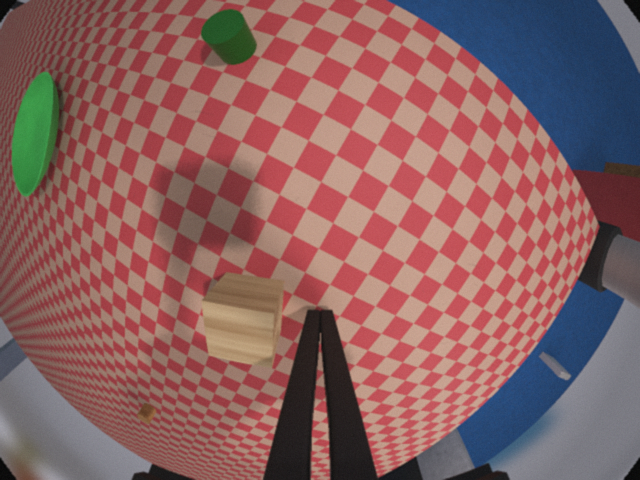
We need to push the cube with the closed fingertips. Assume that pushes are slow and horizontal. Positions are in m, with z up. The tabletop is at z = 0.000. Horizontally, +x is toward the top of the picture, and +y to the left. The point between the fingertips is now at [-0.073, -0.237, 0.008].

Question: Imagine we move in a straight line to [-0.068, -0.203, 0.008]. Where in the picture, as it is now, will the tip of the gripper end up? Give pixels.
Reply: [269, 311]

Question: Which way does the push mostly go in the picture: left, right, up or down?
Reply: left

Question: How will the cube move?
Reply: It slides along with almost no turn.
